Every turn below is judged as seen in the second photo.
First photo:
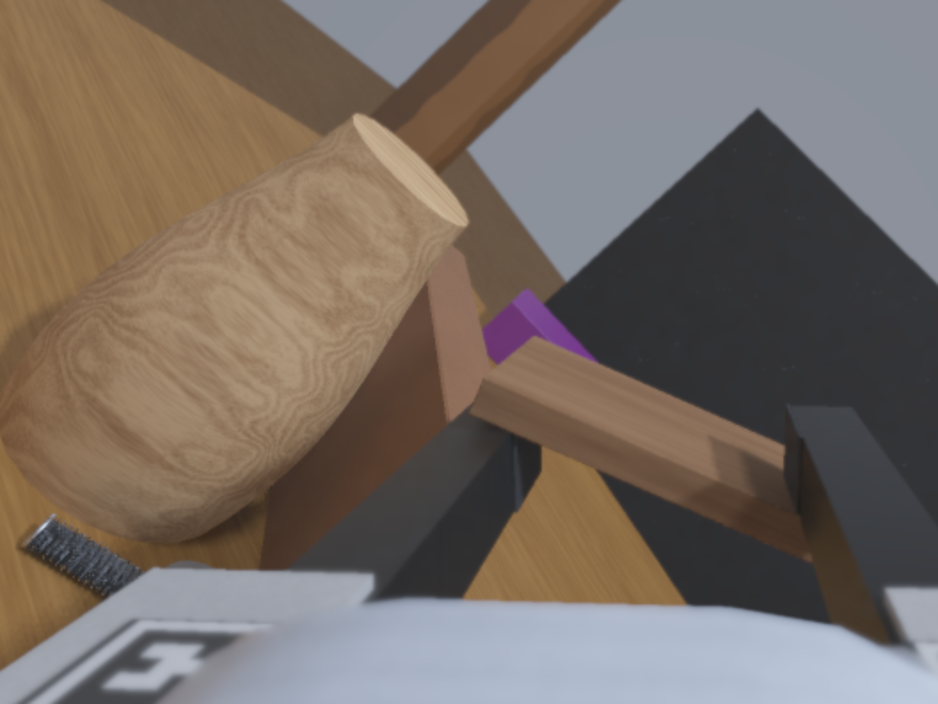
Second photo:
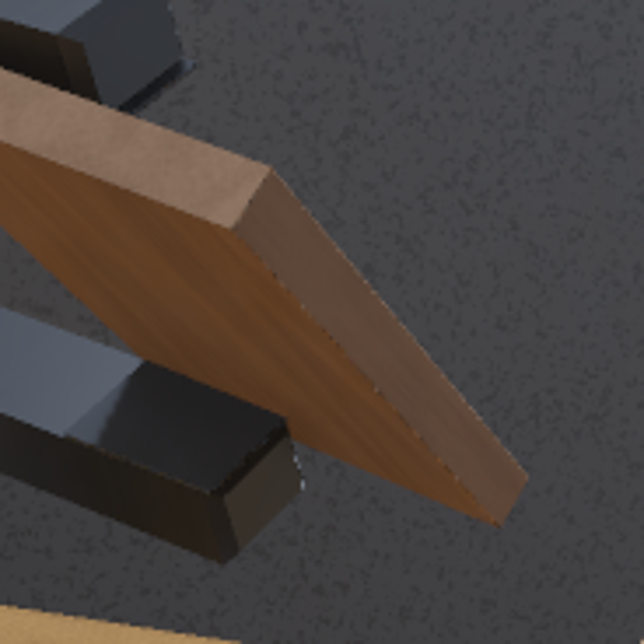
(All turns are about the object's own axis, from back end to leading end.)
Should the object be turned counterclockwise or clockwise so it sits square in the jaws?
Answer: clockwise
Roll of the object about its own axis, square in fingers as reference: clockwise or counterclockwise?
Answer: counterclockwise
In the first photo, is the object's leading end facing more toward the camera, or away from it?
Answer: away
